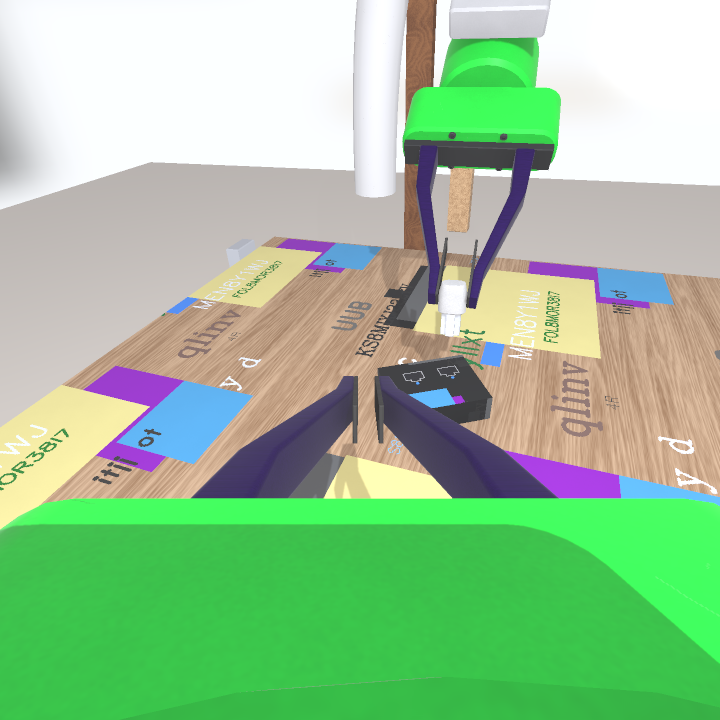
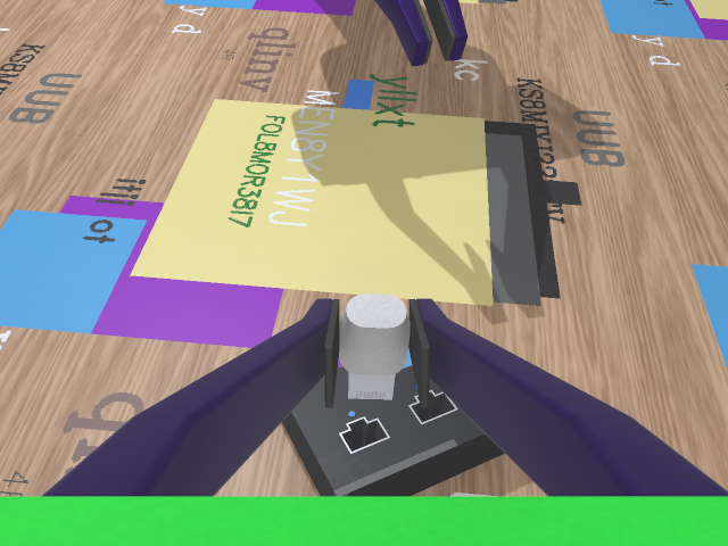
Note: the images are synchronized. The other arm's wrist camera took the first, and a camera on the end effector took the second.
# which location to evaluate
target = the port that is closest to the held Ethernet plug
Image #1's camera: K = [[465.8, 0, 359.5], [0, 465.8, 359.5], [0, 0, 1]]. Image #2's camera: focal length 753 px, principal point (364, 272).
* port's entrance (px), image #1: (447, 370)

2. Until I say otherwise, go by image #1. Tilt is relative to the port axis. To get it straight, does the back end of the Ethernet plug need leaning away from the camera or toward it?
Toward the camera

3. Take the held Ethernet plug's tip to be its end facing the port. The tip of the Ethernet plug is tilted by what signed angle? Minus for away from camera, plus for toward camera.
+6°
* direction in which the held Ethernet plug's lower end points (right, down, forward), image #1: [0.03, 0.88, 0.48]
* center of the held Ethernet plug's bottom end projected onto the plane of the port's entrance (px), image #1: (447, 366)

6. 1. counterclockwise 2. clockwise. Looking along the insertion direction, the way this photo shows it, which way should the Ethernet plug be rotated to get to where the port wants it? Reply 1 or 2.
1

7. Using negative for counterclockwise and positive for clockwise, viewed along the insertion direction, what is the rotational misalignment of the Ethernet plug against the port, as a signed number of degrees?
+27°
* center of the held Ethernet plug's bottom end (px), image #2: (370, 389)
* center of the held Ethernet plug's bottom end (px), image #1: (450, 333)
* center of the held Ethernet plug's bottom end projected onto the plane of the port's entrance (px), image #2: (367, 446)
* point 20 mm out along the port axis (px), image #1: (450, 344)

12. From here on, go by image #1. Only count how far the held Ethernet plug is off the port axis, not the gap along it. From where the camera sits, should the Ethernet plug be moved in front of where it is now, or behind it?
in front

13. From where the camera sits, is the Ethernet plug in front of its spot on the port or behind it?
behind
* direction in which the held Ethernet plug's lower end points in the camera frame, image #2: [-0.04, 0.66, 0.75]
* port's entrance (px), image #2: (364, 435)
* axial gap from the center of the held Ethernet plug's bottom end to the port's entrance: 26.4 mm
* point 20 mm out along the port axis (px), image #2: (366, 392)
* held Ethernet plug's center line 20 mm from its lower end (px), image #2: (373, 344)

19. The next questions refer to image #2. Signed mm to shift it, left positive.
0.9 mm

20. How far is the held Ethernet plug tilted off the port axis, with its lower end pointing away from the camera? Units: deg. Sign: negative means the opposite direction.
6
